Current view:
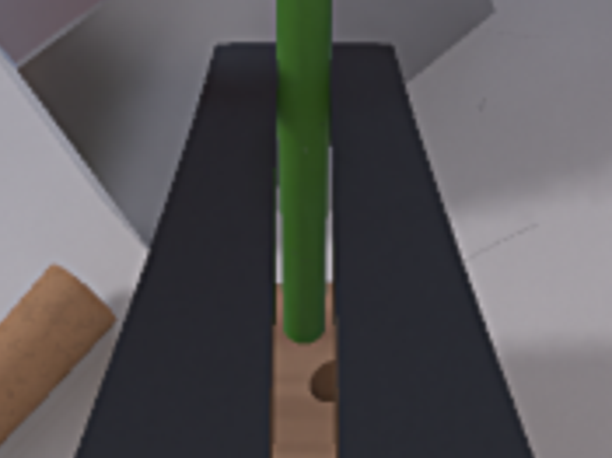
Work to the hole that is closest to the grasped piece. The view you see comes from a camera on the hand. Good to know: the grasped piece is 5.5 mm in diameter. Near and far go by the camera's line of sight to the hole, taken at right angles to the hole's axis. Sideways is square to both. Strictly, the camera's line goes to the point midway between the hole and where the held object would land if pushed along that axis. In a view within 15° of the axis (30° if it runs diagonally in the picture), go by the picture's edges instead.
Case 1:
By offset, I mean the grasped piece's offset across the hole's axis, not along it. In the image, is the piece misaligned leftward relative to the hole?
No
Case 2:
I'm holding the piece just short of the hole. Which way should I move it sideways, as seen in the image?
Left.
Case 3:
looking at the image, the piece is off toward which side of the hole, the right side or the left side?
the right side
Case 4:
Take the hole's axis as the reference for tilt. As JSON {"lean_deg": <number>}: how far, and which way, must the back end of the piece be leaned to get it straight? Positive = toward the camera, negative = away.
{"lean_deg": -11.6}
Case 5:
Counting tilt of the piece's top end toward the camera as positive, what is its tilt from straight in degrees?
11.6°
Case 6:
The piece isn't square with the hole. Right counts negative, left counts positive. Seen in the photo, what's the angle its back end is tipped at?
-17.0°
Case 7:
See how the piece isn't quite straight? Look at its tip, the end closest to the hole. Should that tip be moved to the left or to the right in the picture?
Right
